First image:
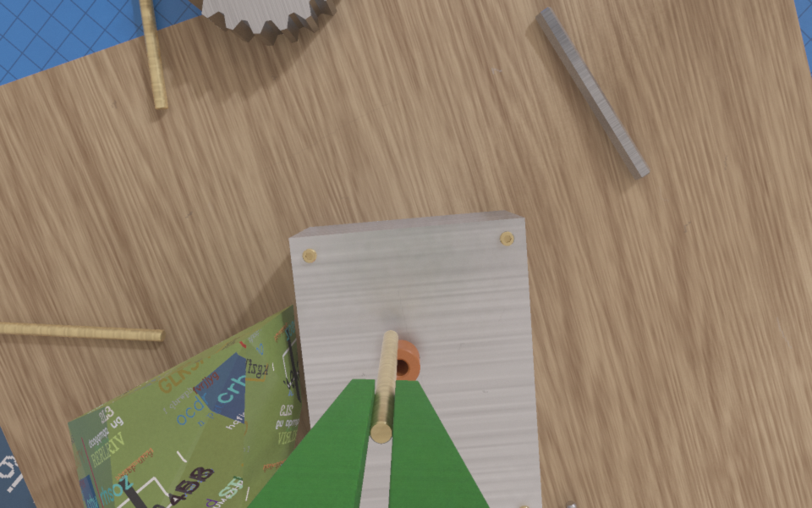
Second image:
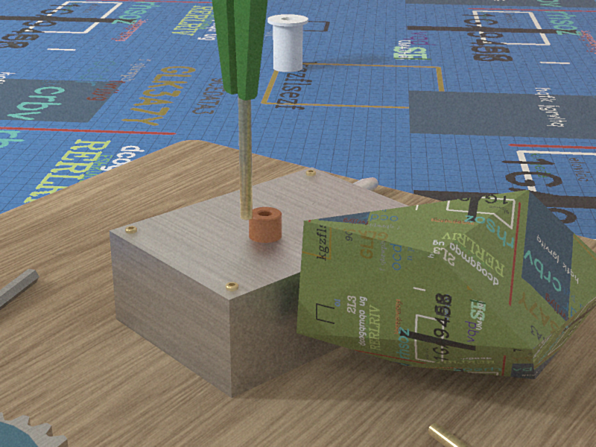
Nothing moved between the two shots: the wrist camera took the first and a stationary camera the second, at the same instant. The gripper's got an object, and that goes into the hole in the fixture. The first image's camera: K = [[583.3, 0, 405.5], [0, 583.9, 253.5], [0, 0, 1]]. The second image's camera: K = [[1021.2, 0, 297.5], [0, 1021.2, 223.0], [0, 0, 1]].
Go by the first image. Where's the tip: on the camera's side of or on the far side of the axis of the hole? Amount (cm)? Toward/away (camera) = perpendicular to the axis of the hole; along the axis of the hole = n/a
Camera's side, 0.9 cm
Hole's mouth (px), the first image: (399, 368)
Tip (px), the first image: (390, 337)
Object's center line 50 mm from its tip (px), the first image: (383, 410)
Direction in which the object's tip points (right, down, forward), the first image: [0.00, -0.14, 0.99]
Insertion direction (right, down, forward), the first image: [0.00, -0.14, 0.99]
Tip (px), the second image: (246, 217)
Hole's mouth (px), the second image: (265, 212)
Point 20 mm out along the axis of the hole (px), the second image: (264, 157)
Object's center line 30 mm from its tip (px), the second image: (245, 132)
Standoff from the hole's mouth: 0.1 cm
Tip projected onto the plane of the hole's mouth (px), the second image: (246, 221)
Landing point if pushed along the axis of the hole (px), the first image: (390, 336)
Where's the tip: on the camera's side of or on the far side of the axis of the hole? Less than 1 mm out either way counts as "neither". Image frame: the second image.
Camera's side
